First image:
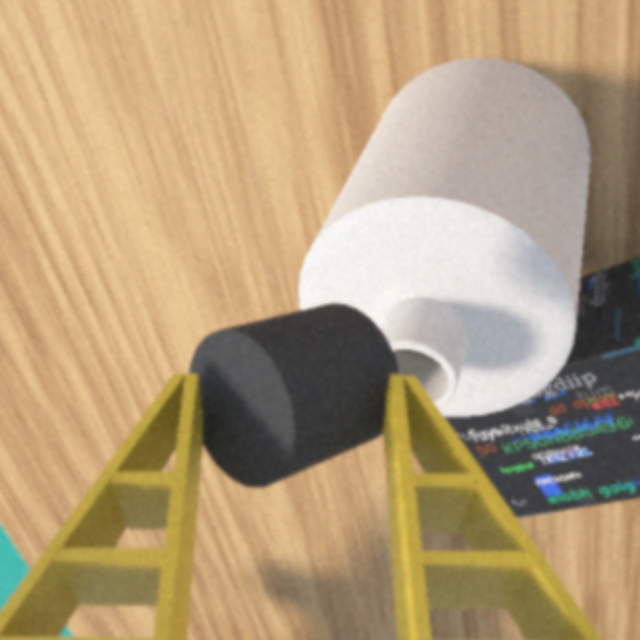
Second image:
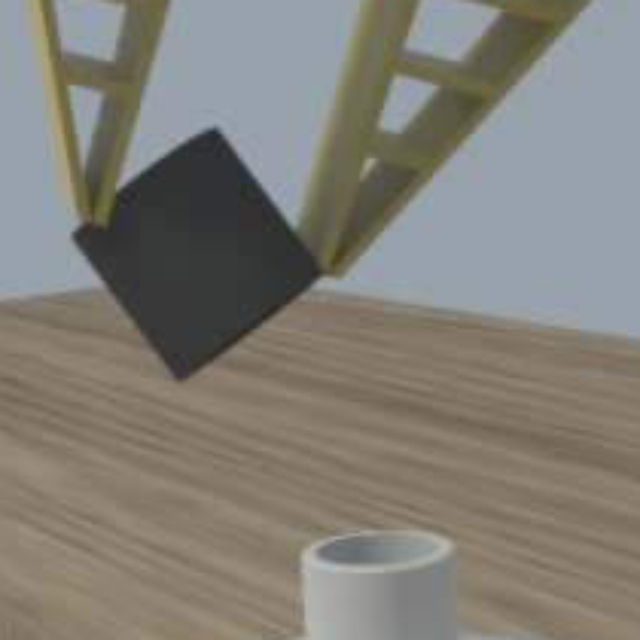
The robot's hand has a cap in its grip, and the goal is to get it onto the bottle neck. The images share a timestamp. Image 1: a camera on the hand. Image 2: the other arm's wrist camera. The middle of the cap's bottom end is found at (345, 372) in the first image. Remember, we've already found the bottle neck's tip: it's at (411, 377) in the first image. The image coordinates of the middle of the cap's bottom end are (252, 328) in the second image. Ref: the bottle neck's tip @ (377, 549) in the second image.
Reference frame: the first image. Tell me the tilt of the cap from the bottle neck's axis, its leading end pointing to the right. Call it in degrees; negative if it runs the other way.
32
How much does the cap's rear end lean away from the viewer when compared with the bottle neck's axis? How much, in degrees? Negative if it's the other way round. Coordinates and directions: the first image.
-15
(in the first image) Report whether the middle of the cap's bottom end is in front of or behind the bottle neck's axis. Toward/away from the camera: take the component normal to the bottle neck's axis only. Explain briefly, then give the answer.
The first image: leading end at (345, 372), bottle neck at (411, 377)
The second image: leading end at (252, 328), bottle neck at (377, 549)
Let g be the gap along the axis, d the offset away from the first image's camera, and s the offset to the right in the first image
s ≈ -10.7 mm
In the first image it looks 2.3 mm out along the axis: 0.7 g + 0.71 d + 0.04 s = 2.3
In the second image it looks 27.3 mm out along the axis: 0.97 g - 0.25 d + 0.04 s = 27.3
Solving: g = 23.6 mm, d = -19.4 mm
Final answer: In front
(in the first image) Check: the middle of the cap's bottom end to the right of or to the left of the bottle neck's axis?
Left
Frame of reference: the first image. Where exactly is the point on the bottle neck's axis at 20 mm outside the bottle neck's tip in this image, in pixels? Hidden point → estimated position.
(386, 455)
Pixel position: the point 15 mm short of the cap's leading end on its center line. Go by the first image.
(273, 397)
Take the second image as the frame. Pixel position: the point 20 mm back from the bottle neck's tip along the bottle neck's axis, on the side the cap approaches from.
(369, 376)
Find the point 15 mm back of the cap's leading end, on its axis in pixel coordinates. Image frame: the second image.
(177, 228)
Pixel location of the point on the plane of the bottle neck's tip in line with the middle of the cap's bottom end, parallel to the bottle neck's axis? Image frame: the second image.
(263, 518)
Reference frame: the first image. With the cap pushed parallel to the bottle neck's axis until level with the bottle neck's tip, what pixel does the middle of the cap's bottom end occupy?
(381, 283)
